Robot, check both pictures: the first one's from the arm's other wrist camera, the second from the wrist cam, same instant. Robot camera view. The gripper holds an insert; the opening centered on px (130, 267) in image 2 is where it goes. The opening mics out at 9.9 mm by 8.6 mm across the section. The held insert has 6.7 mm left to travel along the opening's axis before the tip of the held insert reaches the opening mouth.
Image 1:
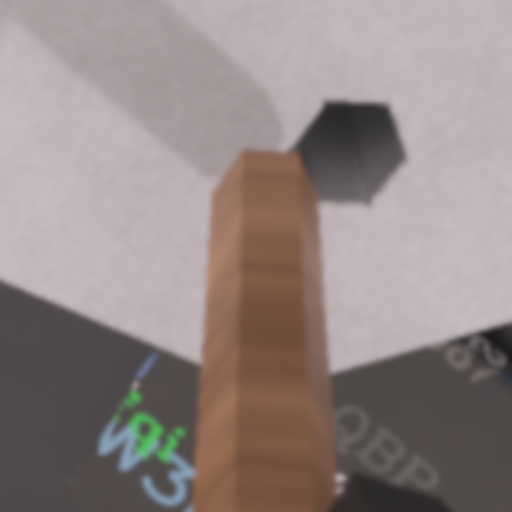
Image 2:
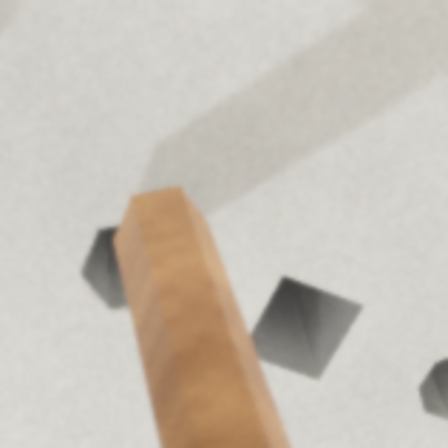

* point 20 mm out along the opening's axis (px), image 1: (377, 280)
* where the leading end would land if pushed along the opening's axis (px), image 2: (155, 196)
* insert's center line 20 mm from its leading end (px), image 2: (191, 336)
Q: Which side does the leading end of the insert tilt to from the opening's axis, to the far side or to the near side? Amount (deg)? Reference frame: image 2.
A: 2 degrees to the far side
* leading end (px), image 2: (160, 229)
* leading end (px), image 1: (264, 195)
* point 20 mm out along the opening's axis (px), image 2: (140, 379)
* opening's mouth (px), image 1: (348, 155)
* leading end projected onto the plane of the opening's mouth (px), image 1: (259, 157)
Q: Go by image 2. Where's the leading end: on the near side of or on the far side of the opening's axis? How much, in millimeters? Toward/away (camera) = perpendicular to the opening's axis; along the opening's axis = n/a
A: 6.6 mm to the near side
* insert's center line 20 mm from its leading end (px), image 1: (265, 321)
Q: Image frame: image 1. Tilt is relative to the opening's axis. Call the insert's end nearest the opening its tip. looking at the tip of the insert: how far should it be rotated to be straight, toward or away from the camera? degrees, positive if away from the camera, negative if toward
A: -3°
